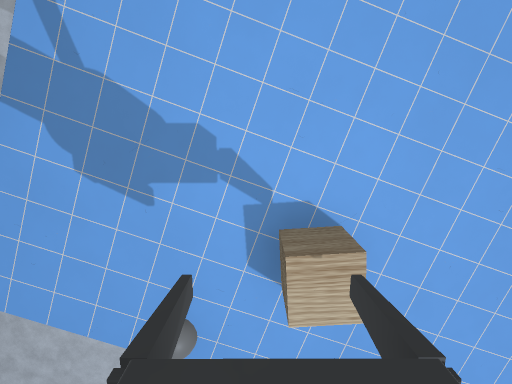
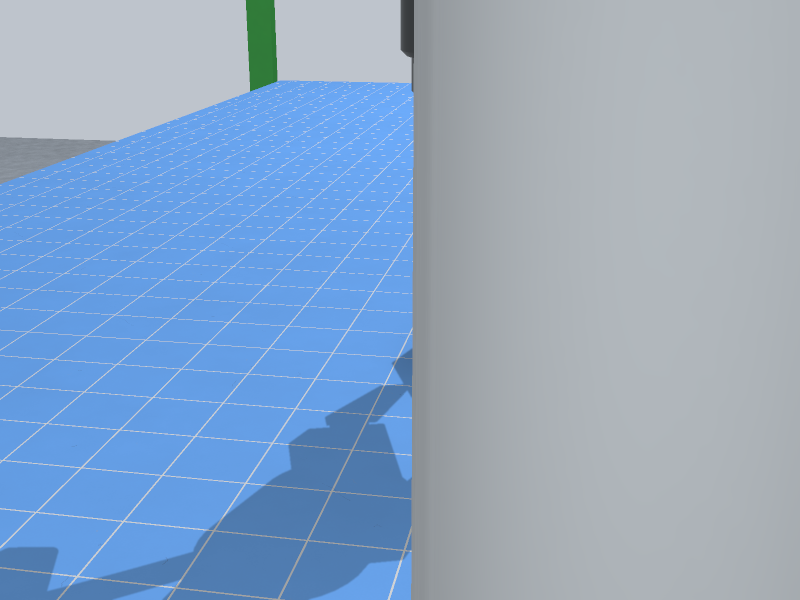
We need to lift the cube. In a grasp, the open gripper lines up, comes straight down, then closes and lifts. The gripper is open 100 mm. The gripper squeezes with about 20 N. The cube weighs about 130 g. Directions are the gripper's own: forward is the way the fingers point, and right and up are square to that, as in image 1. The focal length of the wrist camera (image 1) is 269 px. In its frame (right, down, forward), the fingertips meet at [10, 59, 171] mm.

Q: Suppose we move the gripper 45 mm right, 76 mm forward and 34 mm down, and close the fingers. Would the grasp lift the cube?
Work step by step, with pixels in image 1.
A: Open fingertips: [261, 274] and [368, 274]
Their height above the table: 14 mm
Way in: clear.
The fingers overlap it by 46 mm from their tips.
Width at the pads: 60 mm
Once gripped, the pads press on it head-on.
Weight: about 130 g
Center of mass: [317, 271], 11 mm horizontally from the middle of where it's gripped
The pads can hold that.
Answer: Yes.
